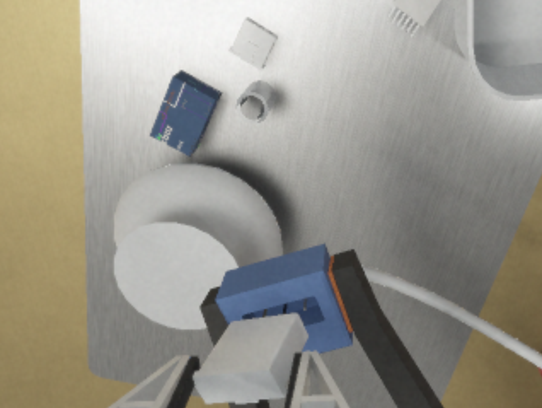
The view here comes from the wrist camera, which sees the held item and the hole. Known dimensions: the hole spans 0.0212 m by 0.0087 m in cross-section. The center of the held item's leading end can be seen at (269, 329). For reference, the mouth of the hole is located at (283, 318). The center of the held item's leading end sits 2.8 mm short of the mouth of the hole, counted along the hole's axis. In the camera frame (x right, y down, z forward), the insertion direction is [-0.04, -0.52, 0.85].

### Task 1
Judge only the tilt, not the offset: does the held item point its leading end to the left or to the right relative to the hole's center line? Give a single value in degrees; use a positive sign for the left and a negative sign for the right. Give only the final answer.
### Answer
-13.5
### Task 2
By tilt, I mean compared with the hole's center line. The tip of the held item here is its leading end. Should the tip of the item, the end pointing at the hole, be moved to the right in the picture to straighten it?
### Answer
No
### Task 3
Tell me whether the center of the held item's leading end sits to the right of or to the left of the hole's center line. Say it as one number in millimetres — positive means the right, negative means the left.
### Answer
-3.1
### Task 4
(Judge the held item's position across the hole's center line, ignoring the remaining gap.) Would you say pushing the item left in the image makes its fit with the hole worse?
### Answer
Yes
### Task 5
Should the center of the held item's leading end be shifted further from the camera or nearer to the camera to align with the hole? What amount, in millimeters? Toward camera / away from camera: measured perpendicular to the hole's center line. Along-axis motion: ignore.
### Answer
2.2 mm nearer
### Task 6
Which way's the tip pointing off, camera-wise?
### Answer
Toward the camera.
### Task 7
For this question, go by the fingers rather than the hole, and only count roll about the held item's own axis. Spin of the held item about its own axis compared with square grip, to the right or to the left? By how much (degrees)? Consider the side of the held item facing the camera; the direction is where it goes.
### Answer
16.9° left
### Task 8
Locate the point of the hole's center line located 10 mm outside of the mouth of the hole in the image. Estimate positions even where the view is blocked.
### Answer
(279, 340)
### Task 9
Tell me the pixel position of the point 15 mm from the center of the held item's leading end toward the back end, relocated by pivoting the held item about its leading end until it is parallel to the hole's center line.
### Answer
(262, 365)
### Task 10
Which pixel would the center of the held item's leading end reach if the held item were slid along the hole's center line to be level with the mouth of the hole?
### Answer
(270, 322)
